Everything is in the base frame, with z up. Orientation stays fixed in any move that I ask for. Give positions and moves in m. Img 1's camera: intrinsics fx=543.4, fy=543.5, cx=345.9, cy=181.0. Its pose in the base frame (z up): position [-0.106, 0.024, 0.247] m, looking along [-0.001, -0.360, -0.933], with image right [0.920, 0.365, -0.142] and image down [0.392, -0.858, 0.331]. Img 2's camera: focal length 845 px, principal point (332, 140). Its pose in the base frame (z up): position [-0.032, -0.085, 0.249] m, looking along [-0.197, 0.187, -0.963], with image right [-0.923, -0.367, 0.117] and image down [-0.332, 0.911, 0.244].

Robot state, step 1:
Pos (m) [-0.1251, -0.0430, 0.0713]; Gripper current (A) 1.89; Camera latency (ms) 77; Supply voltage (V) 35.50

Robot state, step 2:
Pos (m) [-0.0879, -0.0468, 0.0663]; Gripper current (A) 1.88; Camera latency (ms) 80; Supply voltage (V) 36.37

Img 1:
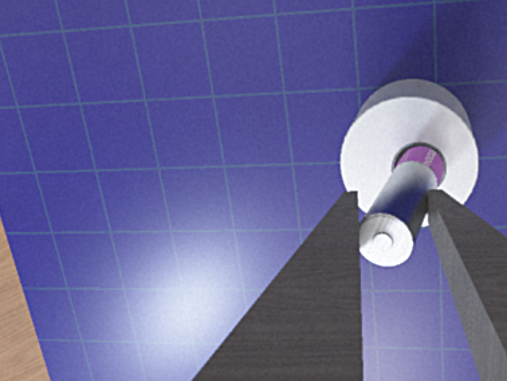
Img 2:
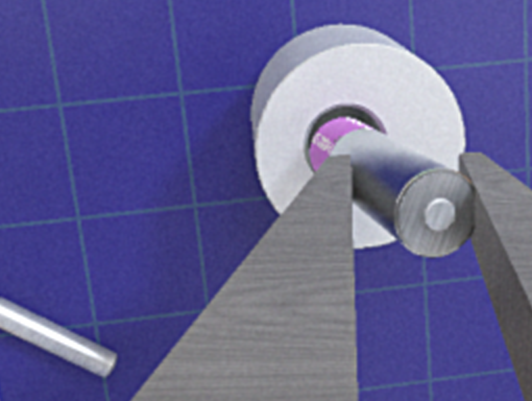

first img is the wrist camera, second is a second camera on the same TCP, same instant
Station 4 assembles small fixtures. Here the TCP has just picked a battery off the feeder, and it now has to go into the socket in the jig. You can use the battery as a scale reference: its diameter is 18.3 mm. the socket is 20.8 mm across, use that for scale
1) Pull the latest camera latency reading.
80 ms
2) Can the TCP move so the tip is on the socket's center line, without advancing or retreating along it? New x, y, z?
[-0.0886, -0.0484, 0.0663]
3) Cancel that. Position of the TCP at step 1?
[-0.1251, -0.0430, 0.0713]
